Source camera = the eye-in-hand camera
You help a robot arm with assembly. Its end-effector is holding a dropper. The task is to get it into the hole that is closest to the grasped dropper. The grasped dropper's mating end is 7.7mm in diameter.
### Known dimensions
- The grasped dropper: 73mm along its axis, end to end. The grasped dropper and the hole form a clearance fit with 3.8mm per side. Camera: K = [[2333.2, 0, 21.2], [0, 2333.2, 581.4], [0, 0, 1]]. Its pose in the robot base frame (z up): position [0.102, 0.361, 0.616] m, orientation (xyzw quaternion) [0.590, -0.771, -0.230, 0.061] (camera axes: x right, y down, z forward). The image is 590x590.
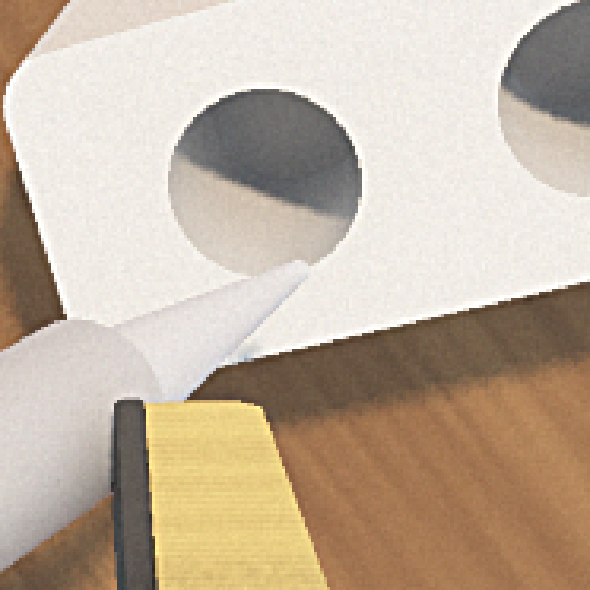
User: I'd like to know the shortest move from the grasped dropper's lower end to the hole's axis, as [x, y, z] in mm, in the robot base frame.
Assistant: [1.2, 4.1, 0.0]
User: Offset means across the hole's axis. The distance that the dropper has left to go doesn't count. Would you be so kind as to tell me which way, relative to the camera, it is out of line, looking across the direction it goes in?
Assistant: Toward the camera
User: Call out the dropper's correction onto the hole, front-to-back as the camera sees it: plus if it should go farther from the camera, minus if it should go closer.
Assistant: +1.0 mm
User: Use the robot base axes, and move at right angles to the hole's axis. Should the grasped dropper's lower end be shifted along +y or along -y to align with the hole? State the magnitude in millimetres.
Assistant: +y, 4.1 mm
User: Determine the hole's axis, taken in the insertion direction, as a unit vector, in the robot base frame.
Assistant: [0.00, 0.00, -1.00]
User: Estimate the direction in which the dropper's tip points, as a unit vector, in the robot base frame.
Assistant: [-0.11, -0.34, -0.93]
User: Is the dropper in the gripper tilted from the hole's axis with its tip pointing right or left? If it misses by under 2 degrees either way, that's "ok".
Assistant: right
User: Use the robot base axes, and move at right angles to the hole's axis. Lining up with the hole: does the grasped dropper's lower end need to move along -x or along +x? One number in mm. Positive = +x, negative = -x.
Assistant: 1.2
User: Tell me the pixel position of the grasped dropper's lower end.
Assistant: [299, 271]
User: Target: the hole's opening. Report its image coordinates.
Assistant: [264, 184]
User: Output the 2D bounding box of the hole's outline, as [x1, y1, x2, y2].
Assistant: [168, 89, 361, 276]
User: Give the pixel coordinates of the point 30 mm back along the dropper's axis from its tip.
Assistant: [86, 404]
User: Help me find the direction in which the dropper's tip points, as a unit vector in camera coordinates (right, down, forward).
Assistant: [0.52, -0.37, 0.77]
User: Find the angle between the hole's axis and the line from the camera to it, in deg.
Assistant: 17 degrees
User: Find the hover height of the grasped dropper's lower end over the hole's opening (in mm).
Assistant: 21.5 mm
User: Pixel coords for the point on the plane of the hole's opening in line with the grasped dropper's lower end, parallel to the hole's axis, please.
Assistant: [319, 186]
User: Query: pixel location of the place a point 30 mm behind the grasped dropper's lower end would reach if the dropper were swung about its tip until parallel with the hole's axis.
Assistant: [262, 429]
